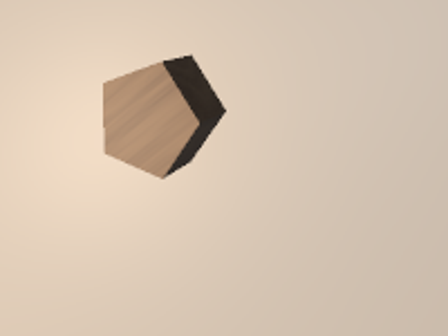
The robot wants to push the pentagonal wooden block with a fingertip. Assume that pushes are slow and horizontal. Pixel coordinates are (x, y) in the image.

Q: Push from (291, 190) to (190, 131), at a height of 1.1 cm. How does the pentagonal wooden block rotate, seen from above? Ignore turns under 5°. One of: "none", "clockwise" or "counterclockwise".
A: none

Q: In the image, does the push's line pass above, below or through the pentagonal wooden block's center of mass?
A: Through it

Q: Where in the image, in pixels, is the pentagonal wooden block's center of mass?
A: (160, 114)
